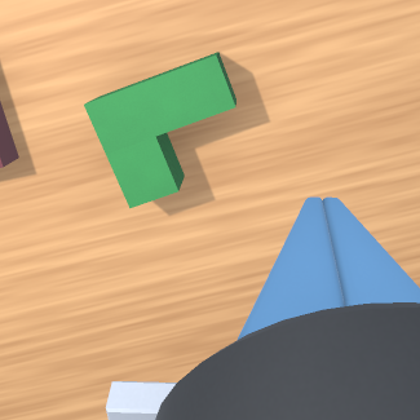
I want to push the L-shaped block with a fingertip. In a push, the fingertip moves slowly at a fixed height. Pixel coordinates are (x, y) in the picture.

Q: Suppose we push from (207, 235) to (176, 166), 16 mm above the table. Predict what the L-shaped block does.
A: It slides along with almost no turn.
